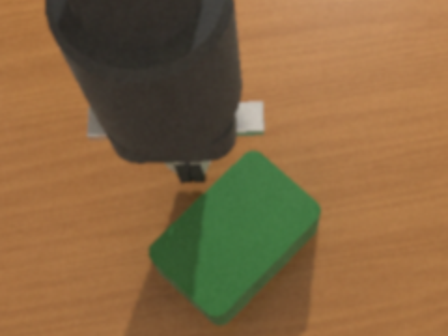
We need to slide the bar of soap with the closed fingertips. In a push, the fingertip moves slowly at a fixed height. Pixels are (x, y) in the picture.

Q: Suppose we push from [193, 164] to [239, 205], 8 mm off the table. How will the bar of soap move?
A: It slides, and turns clockwise by about 20° (seen from above).
